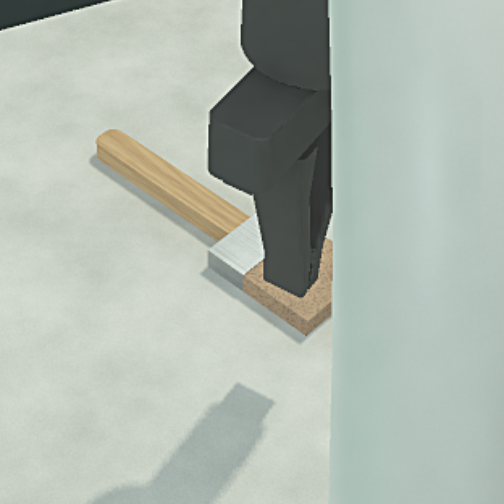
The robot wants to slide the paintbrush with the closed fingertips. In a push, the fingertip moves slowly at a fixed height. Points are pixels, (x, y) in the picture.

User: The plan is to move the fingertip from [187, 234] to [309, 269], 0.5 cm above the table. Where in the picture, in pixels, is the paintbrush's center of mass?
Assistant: [242, 234]

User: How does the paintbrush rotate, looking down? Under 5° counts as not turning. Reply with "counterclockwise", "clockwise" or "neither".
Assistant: counterclockwise
